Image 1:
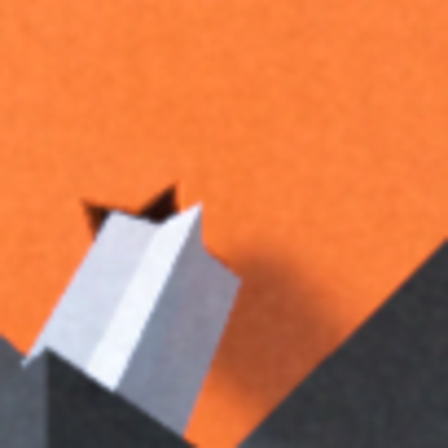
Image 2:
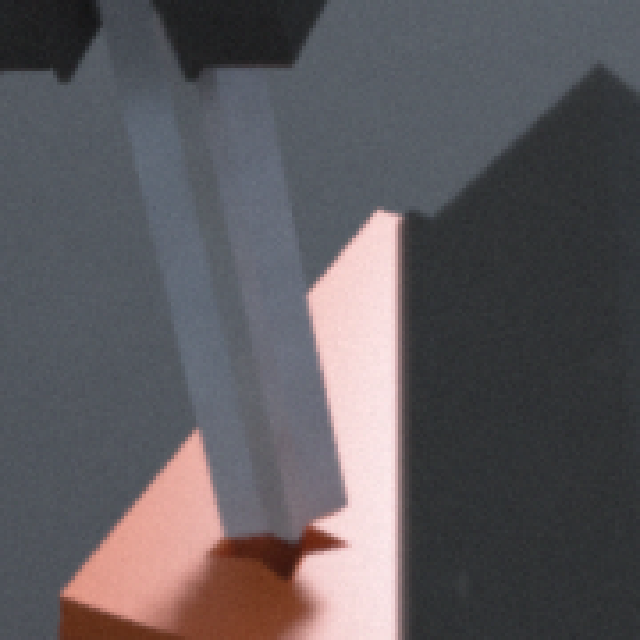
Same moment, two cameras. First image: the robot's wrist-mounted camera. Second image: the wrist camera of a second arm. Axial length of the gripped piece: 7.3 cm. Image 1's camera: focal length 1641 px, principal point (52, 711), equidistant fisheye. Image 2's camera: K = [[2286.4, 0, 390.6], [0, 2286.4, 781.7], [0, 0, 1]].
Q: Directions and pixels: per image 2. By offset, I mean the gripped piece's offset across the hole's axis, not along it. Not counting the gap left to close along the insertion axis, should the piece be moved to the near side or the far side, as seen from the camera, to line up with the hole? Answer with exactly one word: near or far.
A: far

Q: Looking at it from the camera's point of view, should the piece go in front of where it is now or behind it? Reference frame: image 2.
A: behind

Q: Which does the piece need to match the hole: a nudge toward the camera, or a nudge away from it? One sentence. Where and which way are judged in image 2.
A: It needs a nudge away from the camera.

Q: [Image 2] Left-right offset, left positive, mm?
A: -0.8 mm

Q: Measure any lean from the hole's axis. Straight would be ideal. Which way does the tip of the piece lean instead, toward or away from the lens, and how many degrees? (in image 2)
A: Toward the lens, 7.4°

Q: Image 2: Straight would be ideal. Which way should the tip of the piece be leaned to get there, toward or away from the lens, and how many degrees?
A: Away from the lens, 7.4°

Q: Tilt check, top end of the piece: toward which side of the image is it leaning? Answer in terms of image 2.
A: Left

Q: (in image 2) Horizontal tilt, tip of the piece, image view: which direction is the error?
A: Right

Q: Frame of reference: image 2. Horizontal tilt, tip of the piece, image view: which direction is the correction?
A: Left
